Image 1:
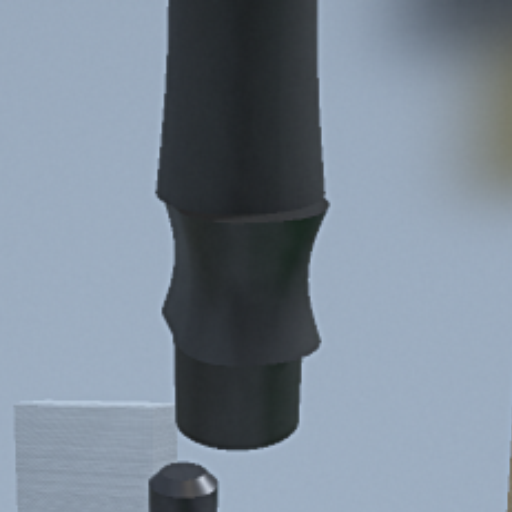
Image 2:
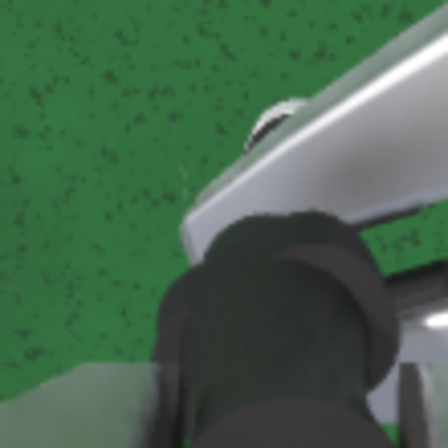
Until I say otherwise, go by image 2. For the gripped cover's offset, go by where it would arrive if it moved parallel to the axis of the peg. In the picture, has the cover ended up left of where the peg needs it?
No
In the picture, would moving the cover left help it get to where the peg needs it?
Yes
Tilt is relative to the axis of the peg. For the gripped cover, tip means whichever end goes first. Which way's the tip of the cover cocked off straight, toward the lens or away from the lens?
Away
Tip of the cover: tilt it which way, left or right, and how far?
5° to the right
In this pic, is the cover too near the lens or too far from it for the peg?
Too near
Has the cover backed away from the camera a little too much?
No
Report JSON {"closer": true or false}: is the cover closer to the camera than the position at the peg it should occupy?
{"closer": true}
